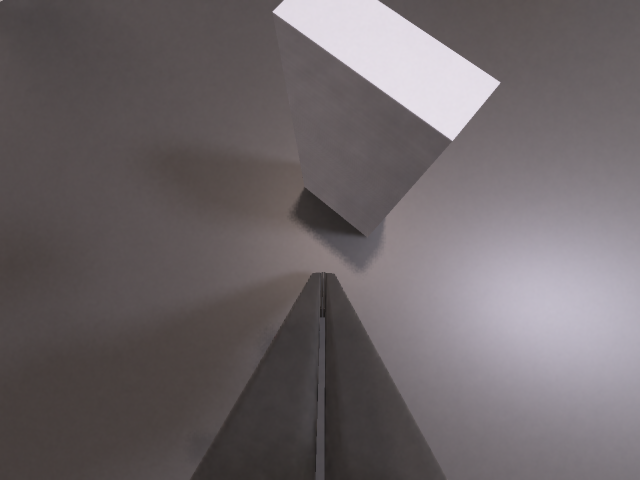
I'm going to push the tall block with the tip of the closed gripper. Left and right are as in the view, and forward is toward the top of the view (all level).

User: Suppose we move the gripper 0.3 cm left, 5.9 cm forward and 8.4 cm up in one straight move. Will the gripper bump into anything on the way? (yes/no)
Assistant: yes
